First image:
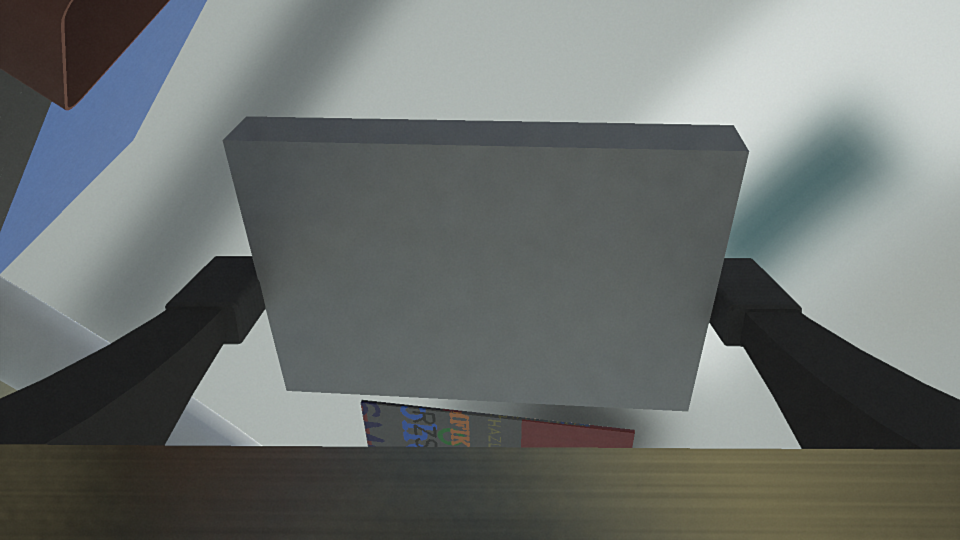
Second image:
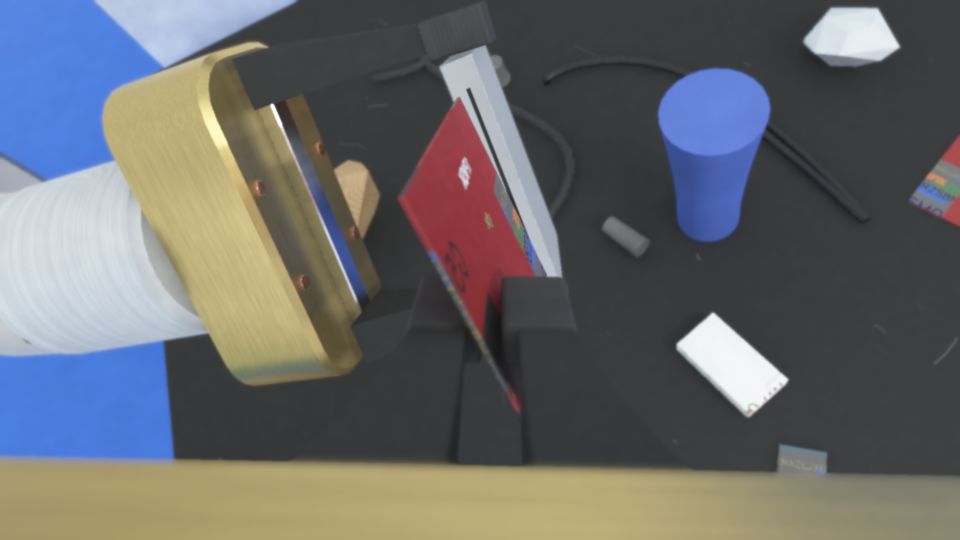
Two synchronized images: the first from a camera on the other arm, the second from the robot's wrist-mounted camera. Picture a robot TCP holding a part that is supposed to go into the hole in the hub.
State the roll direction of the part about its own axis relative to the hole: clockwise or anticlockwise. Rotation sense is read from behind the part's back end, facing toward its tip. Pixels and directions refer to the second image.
Anticlockwise

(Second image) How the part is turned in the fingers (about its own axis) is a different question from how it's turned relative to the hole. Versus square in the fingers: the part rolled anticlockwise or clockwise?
Anticlockwise
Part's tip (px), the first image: [493, 415]
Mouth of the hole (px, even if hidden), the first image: [493, 383]
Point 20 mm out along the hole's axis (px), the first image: [494, 453]
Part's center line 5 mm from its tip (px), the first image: [494, 432]
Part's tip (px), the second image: [504, 190]
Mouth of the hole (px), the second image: [504, 181]
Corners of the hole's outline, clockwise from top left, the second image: [467, 93], [471, 91], [538, 261], [534, 263]
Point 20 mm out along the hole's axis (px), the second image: [502, 203]
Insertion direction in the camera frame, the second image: [0.06, -0.40, 0.92]
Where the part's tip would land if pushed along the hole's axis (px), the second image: [505, 181]
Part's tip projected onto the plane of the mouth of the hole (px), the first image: [493, 383]
